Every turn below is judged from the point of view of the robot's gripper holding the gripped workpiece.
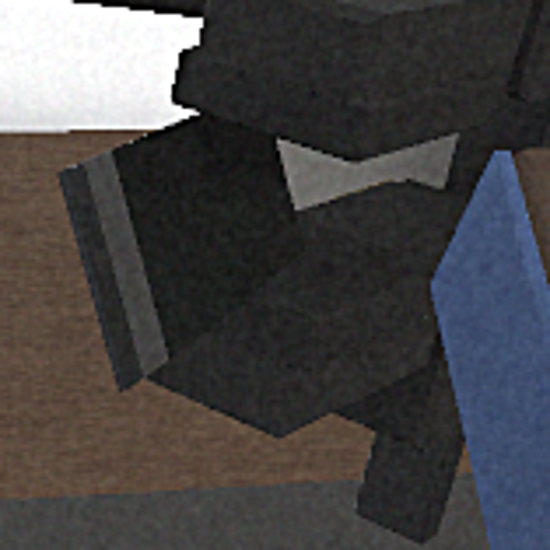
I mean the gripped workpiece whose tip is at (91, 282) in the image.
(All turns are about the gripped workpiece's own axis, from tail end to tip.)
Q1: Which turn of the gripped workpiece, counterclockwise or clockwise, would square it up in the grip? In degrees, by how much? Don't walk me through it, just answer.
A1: Counterclockwise, 29 degrees
